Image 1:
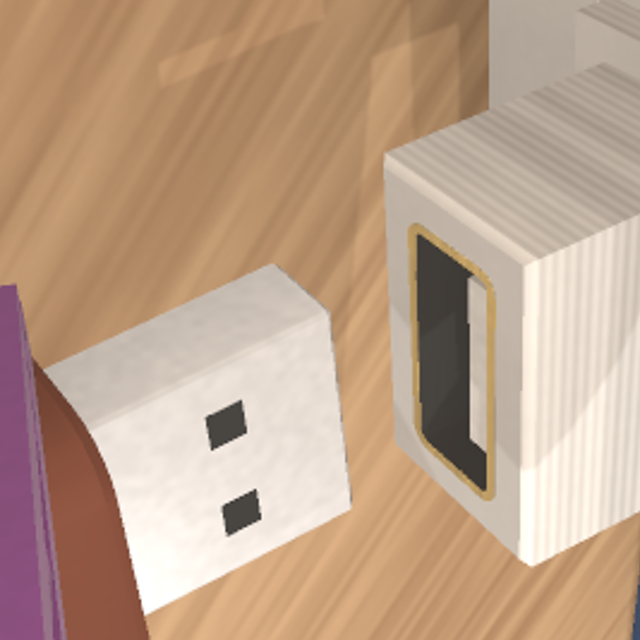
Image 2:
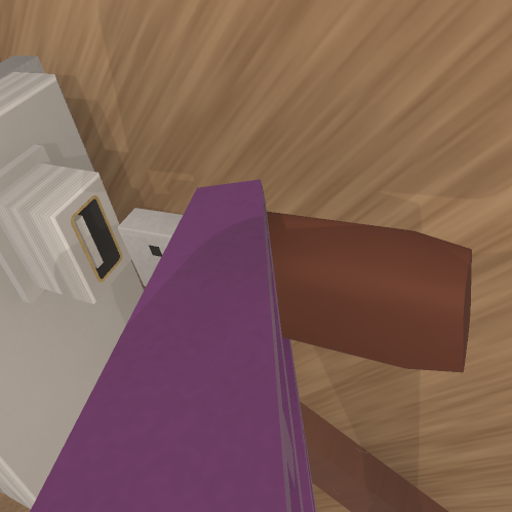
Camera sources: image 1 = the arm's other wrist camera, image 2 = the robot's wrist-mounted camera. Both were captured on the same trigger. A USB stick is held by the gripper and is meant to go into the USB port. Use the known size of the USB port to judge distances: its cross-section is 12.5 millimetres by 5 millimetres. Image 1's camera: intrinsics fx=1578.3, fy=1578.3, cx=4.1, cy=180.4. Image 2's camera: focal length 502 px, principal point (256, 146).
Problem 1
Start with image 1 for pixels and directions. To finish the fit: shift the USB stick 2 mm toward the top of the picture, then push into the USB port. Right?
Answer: No. That move goes the wrong way. Swing the USB stick's tail end 2° to the near side, pivoting on its tip. Move the USB stick 2 mm toward the bottom of the picture. Then slide it straight in.
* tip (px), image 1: (316, 386)
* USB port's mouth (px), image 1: (452, 364)
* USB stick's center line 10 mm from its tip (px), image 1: (122, 481)
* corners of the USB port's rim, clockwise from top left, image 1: (414, 229), (488, 283), (487, 496), (421, 435)
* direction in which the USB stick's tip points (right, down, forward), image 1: [0.89, -0.38, 0.24]
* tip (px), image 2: (138, 247)
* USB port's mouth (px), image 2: (98, 239)
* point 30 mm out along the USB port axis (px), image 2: (278, 282)
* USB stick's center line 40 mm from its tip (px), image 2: (416, 300)
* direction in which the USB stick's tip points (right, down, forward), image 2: [-0.89, -0.06, 0.45]
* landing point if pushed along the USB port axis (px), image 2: (105, 239)
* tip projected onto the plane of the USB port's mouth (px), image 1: (434, 332)
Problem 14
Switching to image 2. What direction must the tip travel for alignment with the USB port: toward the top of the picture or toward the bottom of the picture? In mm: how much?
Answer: 0 mm
